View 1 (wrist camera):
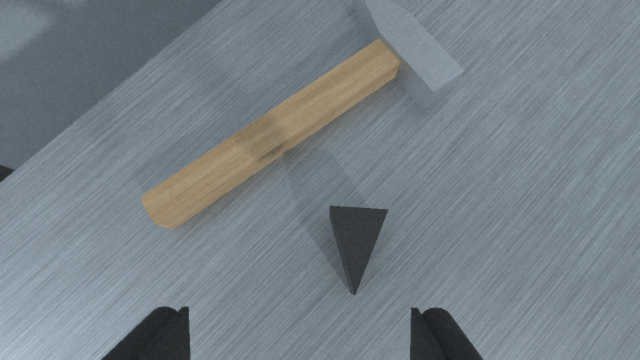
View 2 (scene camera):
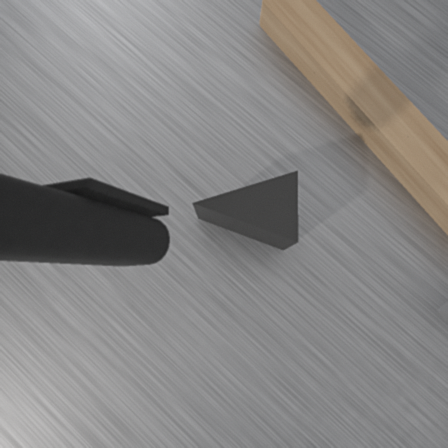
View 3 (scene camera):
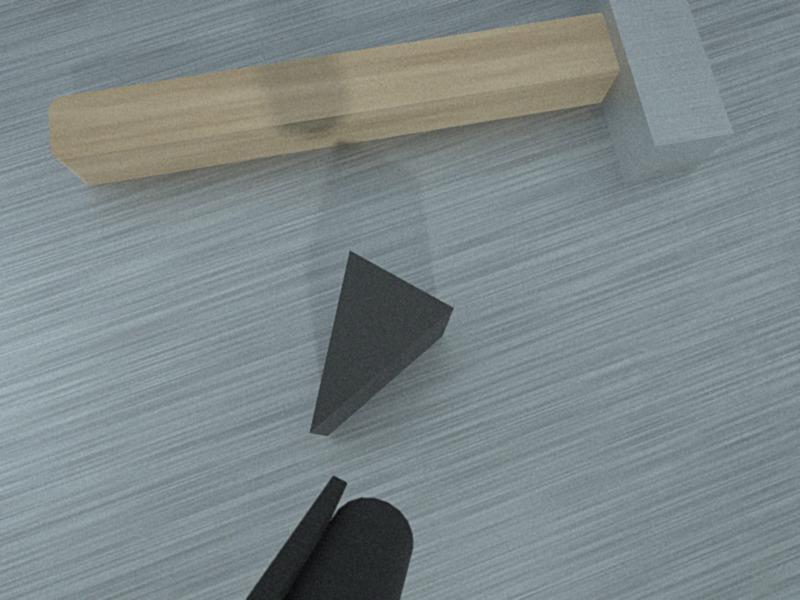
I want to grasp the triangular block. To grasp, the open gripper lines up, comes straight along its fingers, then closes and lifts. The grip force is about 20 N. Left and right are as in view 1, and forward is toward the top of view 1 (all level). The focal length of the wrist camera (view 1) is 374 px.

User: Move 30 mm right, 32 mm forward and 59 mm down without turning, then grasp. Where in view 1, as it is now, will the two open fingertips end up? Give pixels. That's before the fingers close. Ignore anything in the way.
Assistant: [290, 253] and [439, 253]

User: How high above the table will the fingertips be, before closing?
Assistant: 43 mm

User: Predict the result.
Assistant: It slips out of the fingers as they lift.
